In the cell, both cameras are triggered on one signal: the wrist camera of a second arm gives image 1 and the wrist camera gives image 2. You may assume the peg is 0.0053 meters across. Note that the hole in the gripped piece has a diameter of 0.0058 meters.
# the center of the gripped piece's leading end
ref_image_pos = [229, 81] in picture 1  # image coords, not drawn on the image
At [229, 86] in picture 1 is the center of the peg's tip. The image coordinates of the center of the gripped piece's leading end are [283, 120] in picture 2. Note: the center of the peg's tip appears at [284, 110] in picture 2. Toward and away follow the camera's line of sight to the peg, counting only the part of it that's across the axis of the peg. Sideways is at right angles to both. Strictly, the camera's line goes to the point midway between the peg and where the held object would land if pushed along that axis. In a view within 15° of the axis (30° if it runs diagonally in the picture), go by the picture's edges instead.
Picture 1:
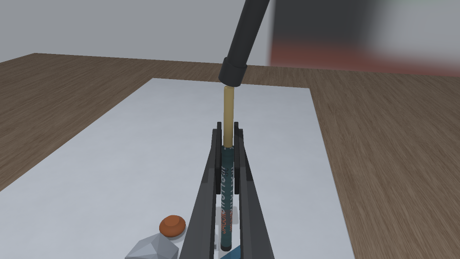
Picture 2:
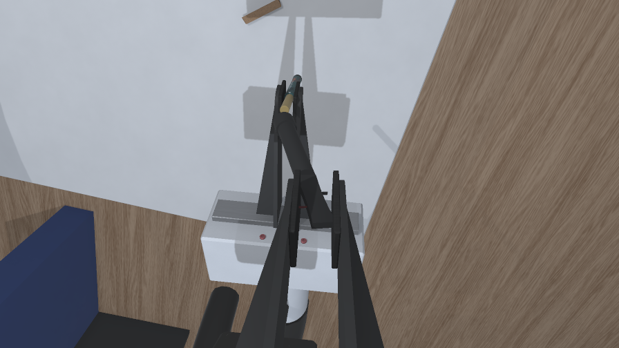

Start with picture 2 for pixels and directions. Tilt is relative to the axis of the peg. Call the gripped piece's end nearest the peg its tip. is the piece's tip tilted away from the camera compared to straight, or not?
no

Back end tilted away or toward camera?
away

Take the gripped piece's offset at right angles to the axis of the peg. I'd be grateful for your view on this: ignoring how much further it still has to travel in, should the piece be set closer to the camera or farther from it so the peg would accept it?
closer
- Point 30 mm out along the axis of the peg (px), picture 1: [230, 24]
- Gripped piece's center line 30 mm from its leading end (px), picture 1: [250, 20]
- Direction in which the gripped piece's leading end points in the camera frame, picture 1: [-0.31, 0.77, 0.56]
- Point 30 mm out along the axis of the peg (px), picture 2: [278, 124]
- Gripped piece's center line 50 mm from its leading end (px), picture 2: [303, 171]
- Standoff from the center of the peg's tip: 4.0 mm
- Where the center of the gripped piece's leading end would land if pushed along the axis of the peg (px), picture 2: [284, 119]
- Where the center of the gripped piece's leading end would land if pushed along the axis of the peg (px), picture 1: [229, 89]

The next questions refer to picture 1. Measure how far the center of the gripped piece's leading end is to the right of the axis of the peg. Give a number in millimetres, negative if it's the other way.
0.0

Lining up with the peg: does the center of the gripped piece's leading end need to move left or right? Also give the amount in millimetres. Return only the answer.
0.0 mm
